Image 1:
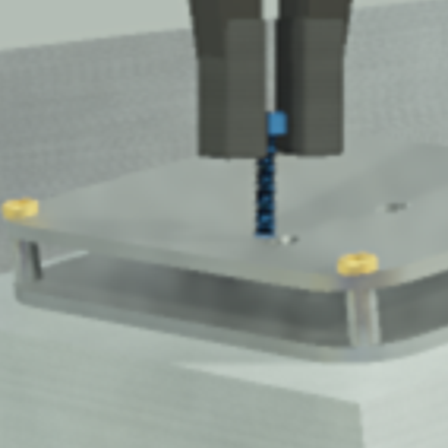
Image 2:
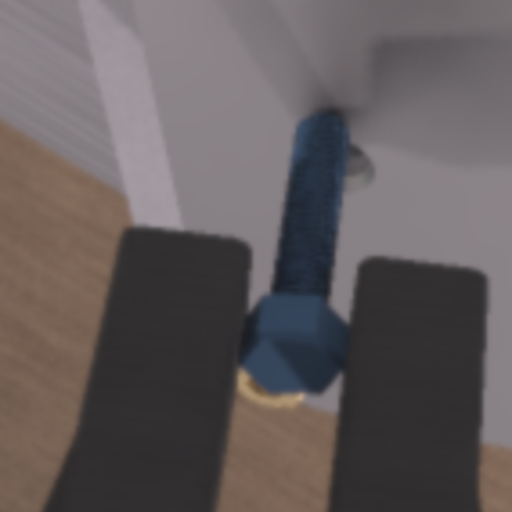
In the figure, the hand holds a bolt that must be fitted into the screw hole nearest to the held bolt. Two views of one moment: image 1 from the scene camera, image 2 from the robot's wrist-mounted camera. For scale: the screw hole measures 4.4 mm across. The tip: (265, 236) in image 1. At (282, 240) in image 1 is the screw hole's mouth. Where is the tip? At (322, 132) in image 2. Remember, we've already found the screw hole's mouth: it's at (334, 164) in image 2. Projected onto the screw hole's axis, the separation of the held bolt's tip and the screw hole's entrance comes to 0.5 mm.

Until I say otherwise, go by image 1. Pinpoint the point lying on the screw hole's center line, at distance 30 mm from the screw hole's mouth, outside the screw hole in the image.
(263, 65)
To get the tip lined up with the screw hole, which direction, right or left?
right
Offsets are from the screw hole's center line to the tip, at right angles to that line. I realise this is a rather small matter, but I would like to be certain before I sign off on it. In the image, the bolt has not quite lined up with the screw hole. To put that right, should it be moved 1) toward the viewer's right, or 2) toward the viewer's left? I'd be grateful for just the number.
1
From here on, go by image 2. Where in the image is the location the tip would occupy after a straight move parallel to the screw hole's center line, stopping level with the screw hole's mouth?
(324, 127)
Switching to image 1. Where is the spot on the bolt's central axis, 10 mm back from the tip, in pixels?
(265, 176)
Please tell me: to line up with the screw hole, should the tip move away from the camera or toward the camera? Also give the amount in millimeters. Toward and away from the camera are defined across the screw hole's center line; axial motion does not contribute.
toward, 2.7 mm
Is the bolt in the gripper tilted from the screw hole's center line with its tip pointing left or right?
left
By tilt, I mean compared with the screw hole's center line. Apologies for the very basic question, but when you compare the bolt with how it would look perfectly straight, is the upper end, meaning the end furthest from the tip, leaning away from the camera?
Yes
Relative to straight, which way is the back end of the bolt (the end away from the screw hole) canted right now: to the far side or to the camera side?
Far side
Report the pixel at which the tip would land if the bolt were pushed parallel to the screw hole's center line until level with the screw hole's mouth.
(265, 239)
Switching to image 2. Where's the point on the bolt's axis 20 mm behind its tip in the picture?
(291, 359)
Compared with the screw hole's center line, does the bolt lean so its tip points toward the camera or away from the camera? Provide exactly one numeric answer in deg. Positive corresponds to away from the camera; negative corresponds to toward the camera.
5
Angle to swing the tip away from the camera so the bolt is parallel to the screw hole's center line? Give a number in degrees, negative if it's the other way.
-5
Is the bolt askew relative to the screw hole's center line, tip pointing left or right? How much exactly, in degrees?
left, 9 degrees
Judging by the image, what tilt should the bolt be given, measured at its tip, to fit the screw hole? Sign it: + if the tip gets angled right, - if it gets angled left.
9°
